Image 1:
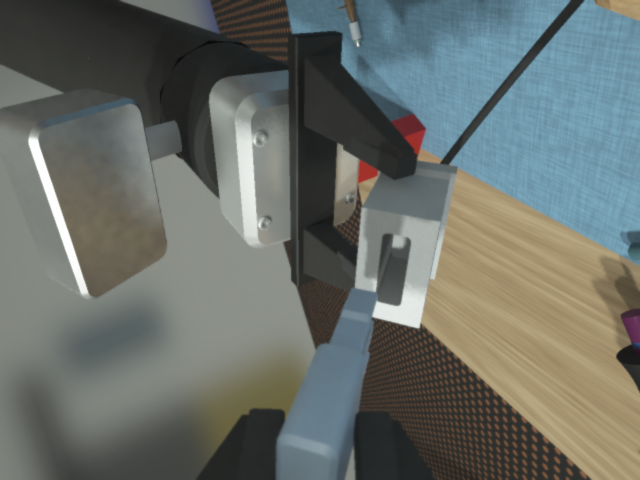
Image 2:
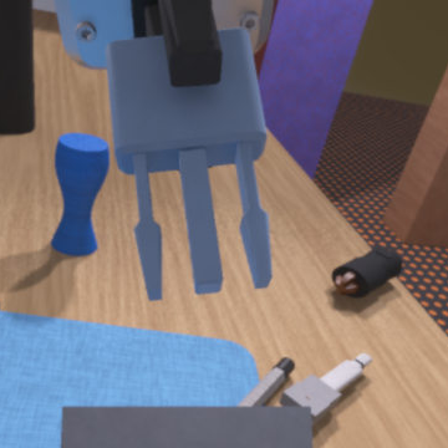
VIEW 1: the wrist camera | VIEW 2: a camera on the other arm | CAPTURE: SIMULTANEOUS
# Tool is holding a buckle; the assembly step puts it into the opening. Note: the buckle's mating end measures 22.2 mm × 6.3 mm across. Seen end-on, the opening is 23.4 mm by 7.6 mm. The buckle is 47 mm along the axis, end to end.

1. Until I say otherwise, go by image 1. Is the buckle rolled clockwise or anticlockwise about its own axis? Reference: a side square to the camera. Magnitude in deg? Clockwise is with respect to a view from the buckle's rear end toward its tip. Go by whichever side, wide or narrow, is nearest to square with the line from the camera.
anticlockwise, 9 degrees
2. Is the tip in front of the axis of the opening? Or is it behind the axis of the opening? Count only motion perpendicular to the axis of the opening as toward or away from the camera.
behind
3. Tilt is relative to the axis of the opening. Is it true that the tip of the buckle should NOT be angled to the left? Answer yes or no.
yes
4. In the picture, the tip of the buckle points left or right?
left
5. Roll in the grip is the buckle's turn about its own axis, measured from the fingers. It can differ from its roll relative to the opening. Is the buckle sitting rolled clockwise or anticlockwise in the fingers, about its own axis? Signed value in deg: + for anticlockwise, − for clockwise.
-2
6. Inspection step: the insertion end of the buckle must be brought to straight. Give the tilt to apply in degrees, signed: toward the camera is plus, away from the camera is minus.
7°
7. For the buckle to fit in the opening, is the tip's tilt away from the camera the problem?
Yes
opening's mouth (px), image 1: (392, 271)
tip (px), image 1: (360, 324)
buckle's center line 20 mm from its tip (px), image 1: (341, 381)
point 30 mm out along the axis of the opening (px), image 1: (365, 349)
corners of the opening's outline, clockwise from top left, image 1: (382, 232), (412, 237), (400, 307), (374, 301)
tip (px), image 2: (209, 288)
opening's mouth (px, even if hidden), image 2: (186, 408)
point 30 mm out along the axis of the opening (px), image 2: (186, 232)
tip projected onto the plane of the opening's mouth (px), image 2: (210, 408)
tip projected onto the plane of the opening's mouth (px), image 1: (377, 279)
